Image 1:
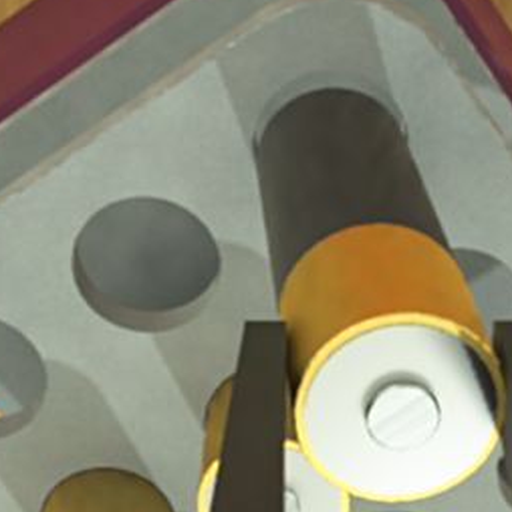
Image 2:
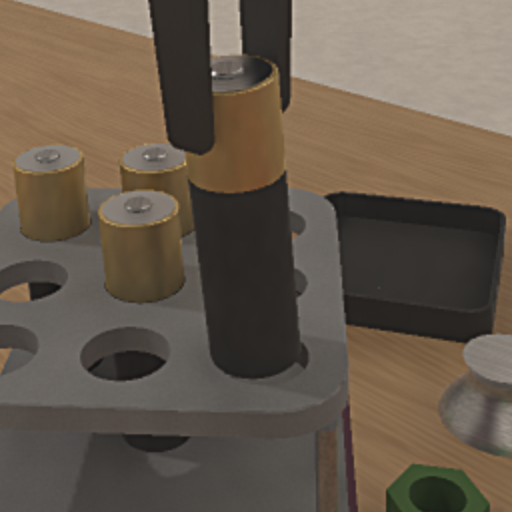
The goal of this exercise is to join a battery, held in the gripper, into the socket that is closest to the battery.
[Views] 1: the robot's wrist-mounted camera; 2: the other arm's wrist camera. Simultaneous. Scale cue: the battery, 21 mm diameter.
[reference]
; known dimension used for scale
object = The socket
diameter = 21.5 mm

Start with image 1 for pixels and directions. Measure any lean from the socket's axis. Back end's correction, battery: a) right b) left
b

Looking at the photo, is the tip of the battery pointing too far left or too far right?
It's pointing too far left.

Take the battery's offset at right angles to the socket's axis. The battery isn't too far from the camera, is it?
Yes, it is.

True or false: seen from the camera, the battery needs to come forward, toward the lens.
True
